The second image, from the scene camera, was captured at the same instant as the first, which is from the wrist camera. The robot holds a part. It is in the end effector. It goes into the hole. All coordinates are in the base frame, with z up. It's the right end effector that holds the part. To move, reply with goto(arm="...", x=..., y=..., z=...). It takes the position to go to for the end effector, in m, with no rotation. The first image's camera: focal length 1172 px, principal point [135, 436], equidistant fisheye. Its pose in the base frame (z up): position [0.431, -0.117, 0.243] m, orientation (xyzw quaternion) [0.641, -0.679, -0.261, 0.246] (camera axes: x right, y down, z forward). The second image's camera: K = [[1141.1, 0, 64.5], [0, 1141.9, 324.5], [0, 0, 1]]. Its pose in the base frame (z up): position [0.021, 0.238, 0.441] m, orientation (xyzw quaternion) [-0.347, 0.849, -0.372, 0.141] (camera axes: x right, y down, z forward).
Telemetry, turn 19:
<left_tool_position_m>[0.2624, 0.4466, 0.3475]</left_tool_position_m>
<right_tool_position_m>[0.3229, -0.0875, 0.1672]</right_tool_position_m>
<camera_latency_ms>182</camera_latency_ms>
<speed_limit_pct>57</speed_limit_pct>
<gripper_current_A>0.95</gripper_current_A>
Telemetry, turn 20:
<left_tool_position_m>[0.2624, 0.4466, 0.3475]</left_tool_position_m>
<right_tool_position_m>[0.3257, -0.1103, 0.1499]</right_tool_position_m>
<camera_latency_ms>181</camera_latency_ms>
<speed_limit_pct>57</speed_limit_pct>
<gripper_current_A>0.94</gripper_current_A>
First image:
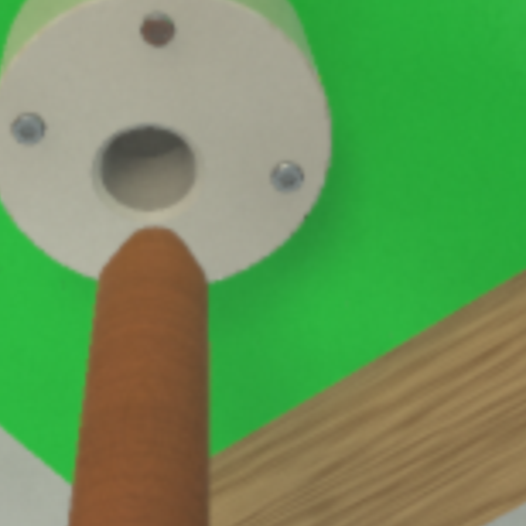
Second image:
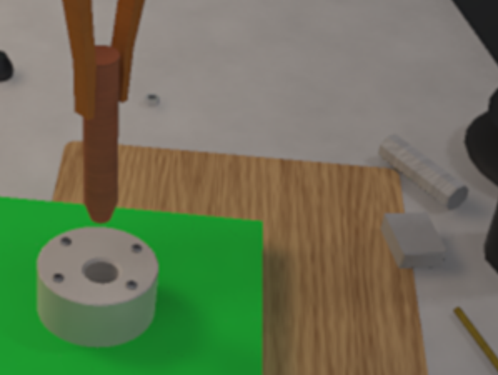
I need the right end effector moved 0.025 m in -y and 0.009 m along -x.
goto(arm="right", x=0.3167, y=-0.1353, z=0.1499)
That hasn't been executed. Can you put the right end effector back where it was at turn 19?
goto(arm="right", x=0.3229, y=-0.0875, z=0.1672)
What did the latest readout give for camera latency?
181 ms
